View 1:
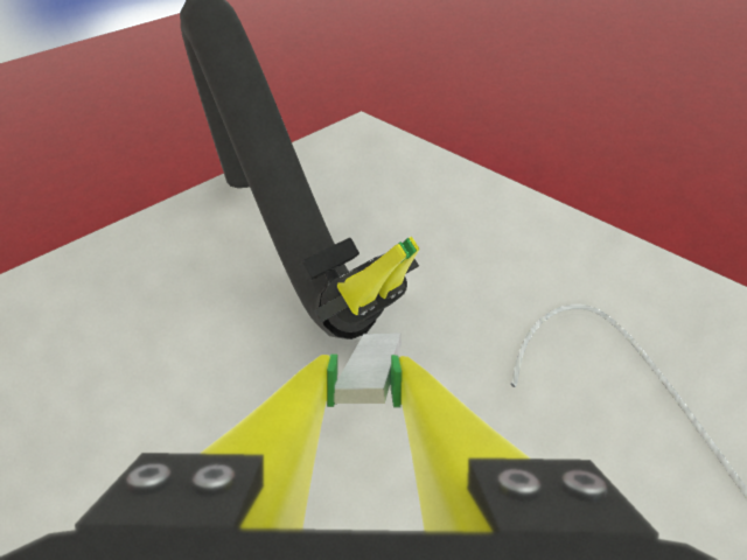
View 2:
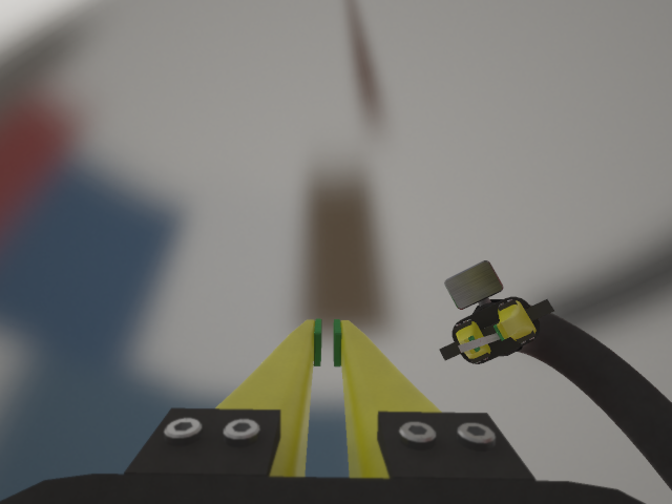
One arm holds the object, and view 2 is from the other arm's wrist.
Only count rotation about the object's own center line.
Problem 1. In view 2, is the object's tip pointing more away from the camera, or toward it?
Toward
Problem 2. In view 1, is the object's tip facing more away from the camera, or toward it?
Away
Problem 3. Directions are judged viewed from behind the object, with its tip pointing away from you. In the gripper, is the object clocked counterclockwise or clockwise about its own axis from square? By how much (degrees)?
6 degrees counterclockwise
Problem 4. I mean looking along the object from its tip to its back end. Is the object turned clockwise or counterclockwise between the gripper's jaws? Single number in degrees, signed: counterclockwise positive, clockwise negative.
-6
